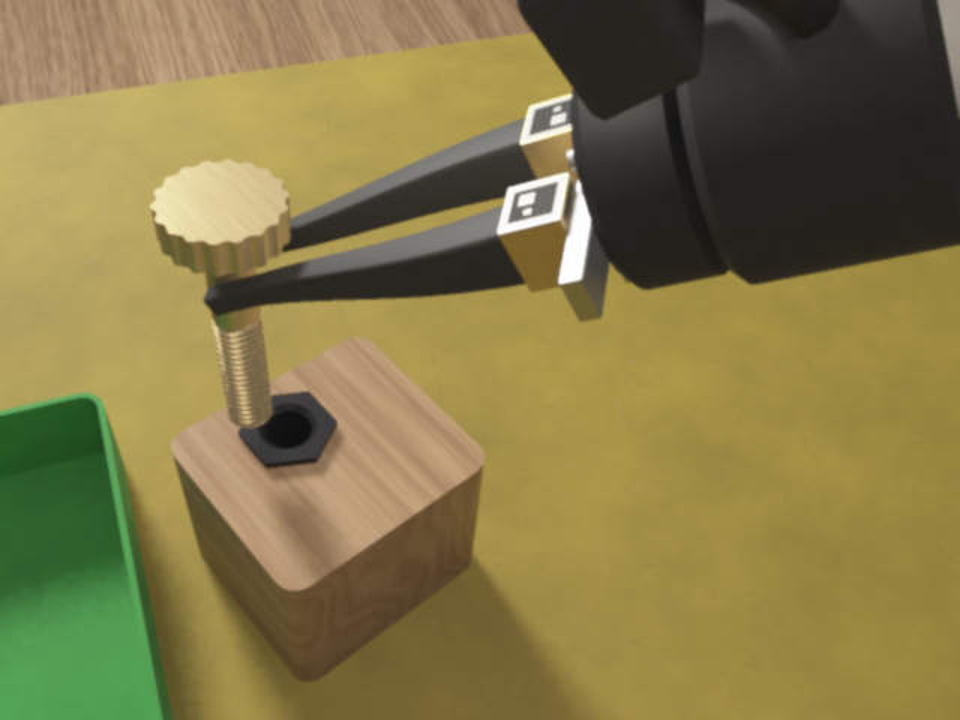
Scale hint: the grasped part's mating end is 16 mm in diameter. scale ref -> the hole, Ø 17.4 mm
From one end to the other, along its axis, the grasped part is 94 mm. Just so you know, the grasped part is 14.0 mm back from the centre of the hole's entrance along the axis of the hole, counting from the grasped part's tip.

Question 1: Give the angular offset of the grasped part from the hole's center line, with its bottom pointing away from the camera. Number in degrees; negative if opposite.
-2
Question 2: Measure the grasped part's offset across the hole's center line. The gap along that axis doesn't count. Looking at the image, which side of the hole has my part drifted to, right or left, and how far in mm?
Left, 12.4 mm
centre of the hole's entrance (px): (287, 426)
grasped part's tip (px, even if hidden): (250, 411)
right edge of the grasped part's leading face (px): (271, 409)
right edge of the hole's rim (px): (311, 422)
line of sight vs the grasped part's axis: 40 deg
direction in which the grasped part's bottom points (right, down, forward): [-0.08, 0.68, 0.73]
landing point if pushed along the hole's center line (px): (254, 435)
